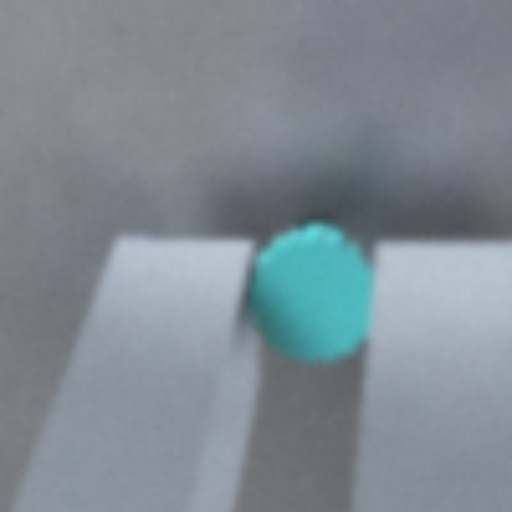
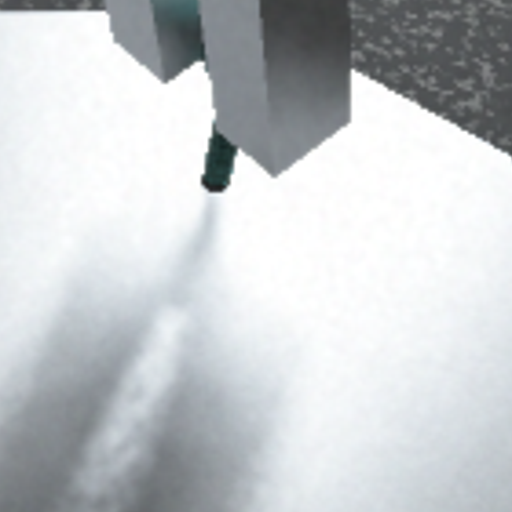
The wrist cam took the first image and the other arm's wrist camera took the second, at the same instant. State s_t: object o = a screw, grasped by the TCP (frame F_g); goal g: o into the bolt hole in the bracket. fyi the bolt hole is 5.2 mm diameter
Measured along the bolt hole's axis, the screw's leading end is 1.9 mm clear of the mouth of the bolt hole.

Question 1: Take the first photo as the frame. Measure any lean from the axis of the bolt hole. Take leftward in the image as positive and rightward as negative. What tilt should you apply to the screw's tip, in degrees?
-2.7°
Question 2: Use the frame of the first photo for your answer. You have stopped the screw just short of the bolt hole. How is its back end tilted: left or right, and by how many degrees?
Right, 2.7°
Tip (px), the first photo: [320, 246]
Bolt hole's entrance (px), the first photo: [317, 240]
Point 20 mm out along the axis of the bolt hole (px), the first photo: [302, 277]
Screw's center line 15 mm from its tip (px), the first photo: [317, 272]
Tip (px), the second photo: [216, 175]
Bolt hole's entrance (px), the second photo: [215, 181]
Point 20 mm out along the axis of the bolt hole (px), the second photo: [229, 88]
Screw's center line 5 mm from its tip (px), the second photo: [221, 153]
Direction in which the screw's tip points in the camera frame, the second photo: [-0.04, 0.62, 0.78]
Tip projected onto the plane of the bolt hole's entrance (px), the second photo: [215, 183]
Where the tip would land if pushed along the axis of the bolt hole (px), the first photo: [322, 243]
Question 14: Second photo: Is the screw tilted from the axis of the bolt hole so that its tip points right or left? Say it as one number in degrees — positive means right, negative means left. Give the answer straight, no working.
-2.3
